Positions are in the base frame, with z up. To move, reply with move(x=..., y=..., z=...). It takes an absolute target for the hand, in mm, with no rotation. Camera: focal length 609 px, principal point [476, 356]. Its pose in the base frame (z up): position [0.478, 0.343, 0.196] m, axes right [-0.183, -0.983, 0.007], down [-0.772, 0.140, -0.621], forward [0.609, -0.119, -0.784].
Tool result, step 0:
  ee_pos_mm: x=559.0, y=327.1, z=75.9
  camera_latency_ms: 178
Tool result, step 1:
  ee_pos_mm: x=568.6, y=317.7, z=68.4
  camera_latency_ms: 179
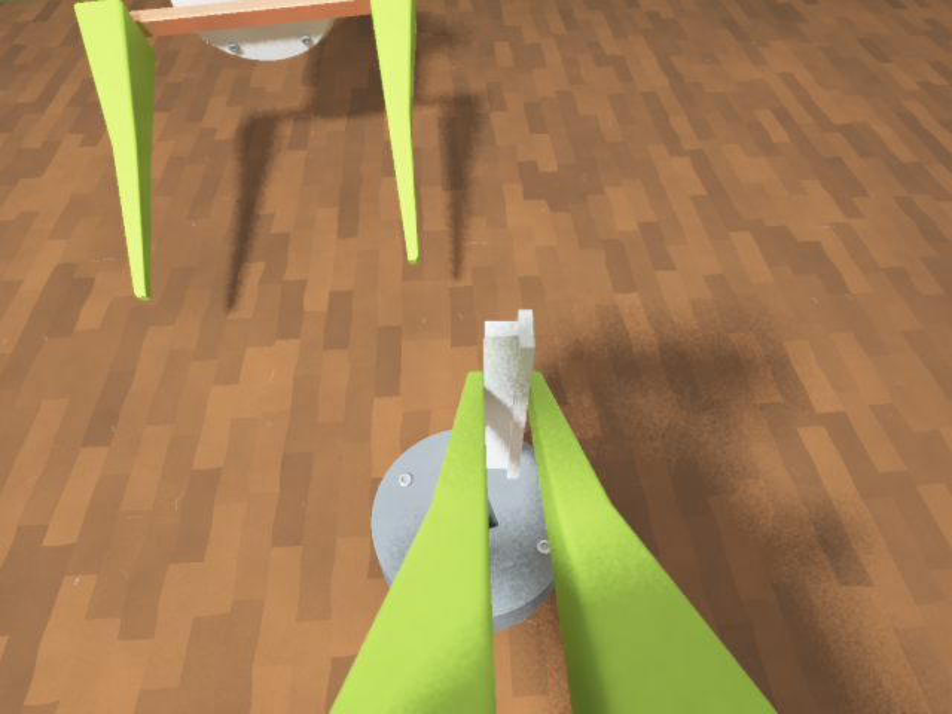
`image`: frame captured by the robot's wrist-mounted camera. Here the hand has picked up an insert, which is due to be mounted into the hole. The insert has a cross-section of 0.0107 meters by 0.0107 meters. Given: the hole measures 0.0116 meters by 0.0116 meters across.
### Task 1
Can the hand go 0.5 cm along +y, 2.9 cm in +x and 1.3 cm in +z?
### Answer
move(x=597.6, y=322.7, z=81.4)
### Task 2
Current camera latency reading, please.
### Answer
179 ms
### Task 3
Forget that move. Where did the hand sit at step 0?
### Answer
x=559.0, y=327.1, z=75.9
